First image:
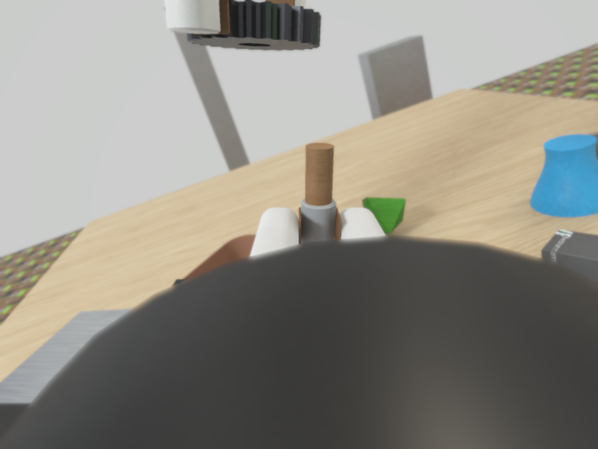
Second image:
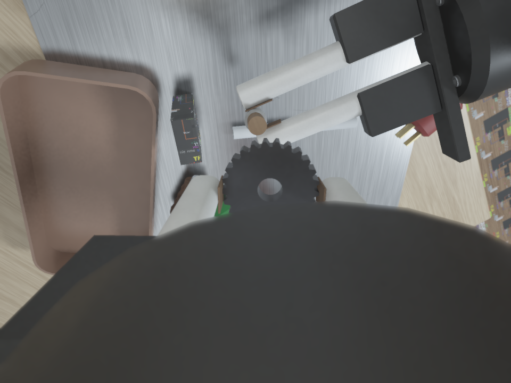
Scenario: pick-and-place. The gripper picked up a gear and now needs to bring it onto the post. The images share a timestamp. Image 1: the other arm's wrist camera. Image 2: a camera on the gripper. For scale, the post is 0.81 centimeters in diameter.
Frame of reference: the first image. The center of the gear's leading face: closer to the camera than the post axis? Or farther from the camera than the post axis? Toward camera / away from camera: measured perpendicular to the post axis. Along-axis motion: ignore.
Farther
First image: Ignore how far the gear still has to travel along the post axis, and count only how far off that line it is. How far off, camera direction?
4 mm too far from the camera.
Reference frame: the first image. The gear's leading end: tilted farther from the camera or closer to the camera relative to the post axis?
Closer
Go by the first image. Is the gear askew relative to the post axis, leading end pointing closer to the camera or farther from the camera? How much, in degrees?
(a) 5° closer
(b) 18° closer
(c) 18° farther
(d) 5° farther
a
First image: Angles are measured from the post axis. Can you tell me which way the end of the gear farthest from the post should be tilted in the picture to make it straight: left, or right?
Left
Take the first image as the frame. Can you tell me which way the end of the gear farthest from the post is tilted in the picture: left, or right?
Right
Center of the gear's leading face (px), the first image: [254, 44]
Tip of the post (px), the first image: [319, 146]
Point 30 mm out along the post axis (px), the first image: [322, 28]
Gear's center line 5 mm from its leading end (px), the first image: [254, 23]
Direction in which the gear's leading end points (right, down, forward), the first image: [-0.03, 0.94, 0.33]
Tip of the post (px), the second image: [257, 125]
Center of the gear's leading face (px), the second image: [270, 183]
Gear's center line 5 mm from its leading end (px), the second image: [270, 188]
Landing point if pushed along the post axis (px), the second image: [265, 166]
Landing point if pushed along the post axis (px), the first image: [258, 143]
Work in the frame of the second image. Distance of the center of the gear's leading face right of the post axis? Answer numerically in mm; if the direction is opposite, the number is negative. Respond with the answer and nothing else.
4
